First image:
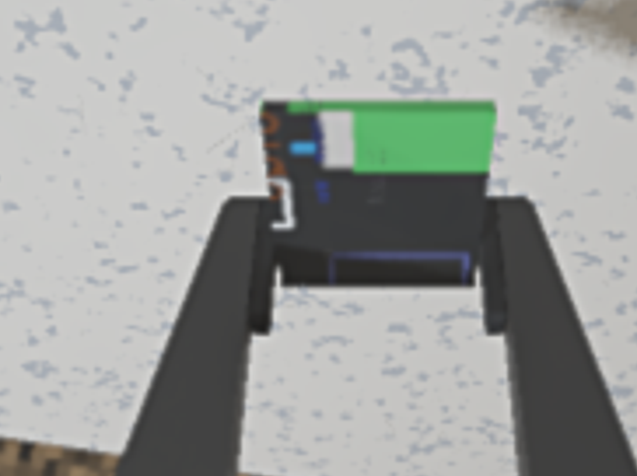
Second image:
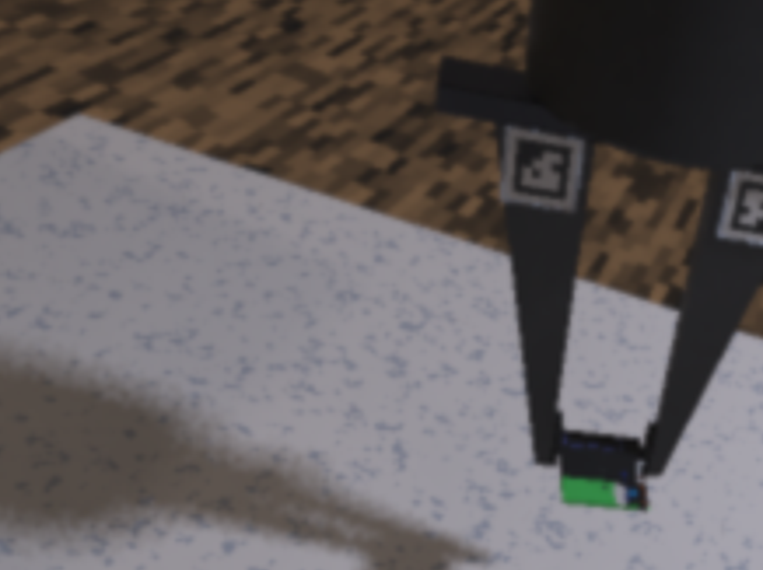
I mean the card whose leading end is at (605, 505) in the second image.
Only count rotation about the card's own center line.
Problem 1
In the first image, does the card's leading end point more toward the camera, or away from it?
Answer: toward
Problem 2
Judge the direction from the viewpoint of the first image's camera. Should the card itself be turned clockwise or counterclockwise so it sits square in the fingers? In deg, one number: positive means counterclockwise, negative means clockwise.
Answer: 0.0
